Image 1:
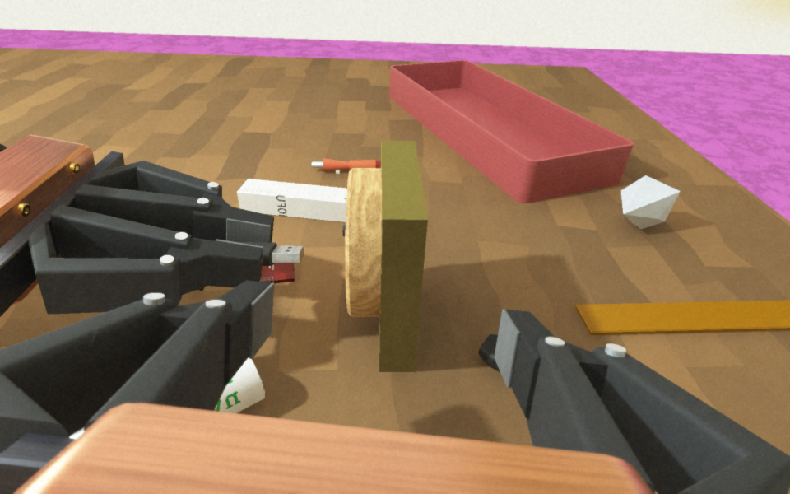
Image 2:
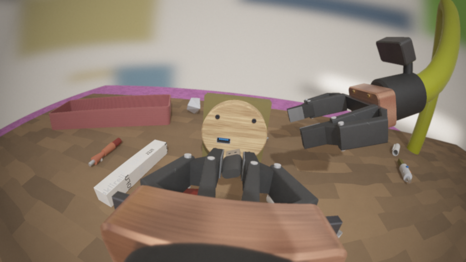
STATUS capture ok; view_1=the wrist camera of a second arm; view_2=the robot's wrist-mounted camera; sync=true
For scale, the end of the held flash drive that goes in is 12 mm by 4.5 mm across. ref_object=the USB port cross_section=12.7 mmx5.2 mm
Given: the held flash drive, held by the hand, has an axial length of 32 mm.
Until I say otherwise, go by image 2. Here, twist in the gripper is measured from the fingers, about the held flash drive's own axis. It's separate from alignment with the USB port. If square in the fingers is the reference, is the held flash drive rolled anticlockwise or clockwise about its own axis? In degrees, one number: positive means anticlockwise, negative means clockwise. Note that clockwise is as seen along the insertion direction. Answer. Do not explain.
20.9
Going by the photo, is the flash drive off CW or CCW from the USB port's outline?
It's off 20.9° CCW.
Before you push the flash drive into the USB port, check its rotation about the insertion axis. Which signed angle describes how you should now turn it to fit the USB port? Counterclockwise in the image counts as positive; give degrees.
-20.9°
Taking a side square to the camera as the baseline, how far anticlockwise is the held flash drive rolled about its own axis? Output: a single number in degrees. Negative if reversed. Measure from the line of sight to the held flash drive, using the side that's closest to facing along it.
20.9
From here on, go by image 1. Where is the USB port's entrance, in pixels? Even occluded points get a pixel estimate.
[351, 241]
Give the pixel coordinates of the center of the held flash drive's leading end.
[301, 254]
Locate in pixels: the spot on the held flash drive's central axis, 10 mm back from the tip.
[279, 254]
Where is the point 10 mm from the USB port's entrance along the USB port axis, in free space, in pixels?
[329, 241]
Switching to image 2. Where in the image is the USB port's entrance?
[223, 140]
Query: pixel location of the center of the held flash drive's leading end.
[233, 151]
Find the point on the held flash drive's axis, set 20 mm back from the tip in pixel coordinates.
[232, 164]
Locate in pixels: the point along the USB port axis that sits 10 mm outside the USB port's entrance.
[222, 145]
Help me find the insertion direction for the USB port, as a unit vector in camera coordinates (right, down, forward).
[0.04, -0.39, 0.92]
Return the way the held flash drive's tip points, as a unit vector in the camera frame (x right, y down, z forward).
[0.04, -0.39, 0.92]
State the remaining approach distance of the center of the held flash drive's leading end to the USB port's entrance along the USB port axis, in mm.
21.3 mm
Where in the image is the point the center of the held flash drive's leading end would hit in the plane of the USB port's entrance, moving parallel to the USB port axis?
[234, 141]
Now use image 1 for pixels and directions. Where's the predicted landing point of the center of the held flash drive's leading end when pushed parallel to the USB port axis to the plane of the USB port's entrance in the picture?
[350, 254]
